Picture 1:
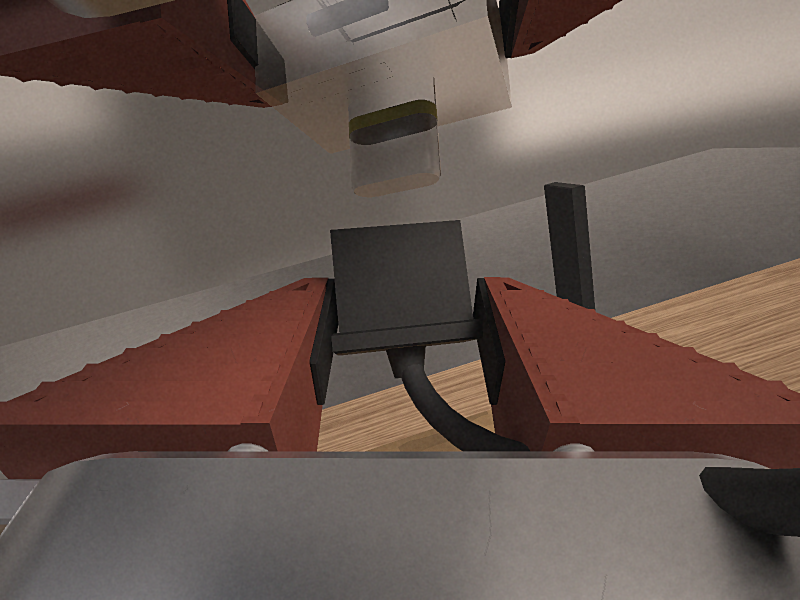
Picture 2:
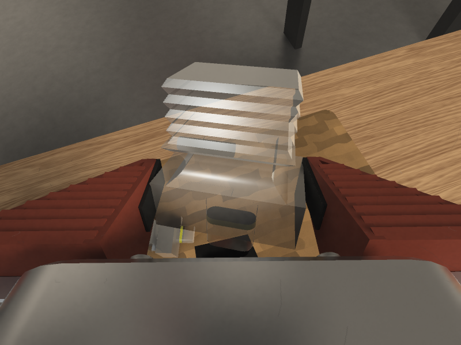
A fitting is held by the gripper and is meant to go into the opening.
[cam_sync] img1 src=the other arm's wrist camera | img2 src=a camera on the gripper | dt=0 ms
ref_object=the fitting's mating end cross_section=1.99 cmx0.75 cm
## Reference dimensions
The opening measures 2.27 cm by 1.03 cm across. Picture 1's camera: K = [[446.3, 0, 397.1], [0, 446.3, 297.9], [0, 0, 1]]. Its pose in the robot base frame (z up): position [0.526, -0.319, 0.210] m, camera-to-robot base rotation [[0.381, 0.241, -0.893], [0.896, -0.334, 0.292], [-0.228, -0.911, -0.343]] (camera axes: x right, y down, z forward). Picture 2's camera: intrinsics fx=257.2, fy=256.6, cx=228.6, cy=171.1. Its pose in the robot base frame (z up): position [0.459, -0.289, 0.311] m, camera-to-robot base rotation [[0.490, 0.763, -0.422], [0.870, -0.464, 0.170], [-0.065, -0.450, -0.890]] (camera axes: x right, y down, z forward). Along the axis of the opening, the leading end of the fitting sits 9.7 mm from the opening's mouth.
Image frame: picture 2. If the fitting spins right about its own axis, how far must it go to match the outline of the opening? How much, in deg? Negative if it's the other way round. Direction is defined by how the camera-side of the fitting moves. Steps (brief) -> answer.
Across its tip, its midline runs from [208, 238] to [251, 246]
Matched to the opening, that would run from [208, 246] to [250, 238]
So it's rolled about 27° left
=> +27
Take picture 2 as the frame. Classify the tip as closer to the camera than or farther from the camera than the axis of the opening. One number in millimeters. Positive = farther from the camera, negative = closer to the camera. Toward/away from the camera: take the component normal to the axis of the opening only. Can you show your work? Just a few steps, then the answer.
Picture 2: tip at [229, 242], opening at [225, 251]
Picture 1: tip at [395, 185], opening at [393, 234]
Let g be the gap along the axis, d the offset away from picture 2's camera, and s the offset to the right in picture 2
s ≈ 2.0 mm
In picture 2 it looks 3.8 mm out along the axis: 0.62 g + 0.78 d - 0.01 s = 3.8
In picture 1 it looks 10.1 mm out along the axis: 0.96 g - 0.27 d + 0.03 s = 10.1
Solving: g = 9.7 mm, d = -2.8 mm
=> -2.8
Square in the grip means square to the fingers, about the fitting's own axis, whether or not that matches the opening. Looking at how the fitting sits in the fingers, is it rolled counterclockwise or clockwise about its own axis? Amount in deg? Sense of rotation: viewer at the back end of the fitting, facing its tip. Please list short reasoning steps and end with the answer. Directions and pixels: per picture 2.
Across its tip, its midline runs from [208, 238] to [251, 246]
Square in the fingers, that would run from [207, 241] to [251, 242]
So it's rolled about 12° clockwise
=> Clockwise, 12°
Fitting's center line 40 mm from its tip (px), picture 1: [385, 16]
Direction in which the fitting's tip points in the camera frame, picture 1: [0.06, 0.99, -0.15]
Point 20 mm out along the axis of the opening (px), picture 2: [224, 220]
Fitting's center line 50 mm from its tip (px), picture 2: [235, 135]
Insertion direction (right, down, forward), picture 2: [0.02, 0.83, 0.56]
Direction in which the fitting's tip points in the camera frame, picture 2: [-0.03, 0.84, 0.55]
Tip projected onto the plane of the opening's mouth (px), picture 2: [230, 256]
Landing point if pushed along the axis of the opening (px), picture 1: [400, 229]
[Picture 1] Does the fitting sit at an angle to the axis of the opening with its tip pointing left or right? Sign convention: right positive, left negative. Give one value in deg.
-3
